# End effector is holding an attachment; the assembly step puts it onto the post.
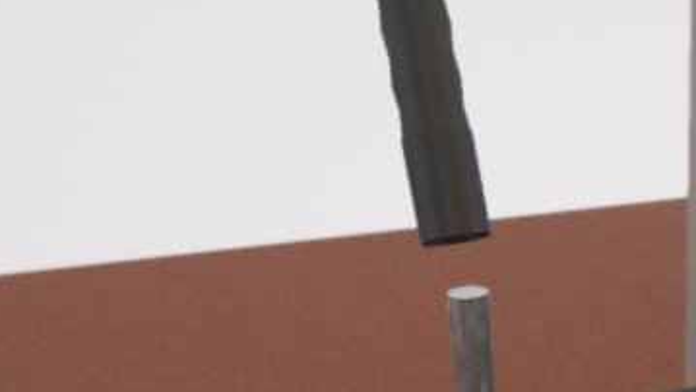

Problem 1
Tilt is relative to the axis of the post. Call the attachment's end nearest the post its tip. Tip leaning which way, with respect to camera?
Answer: Toward the camera.
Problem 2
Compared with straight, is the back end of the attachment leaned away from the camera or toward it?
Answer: Away from the camera
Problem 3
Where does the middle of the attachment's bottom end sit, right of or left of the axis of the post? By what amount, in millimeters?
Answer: Left, 1.0 mm
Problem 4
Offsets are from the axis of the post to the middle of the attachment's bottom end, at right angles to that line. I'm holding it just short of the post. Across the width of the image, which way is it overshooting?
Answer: To the left.
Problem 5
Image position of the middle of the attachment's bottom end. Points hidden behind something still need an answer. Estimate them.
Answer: (456, 240)
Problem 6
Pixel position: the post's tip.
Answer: (467, 292)
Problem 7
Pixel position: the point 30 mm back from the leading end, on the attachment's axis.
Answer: (416, 30)
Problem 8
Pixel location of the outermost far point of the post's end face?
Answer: (467, 286)
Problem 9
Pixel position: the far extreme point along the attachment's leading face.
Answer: (458, 244)
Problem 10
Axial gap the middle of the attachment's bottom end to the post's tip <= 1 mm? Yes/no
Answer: No
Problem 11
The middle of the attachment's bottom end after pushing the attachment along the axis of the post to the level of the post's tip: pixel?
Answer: (460, 291)
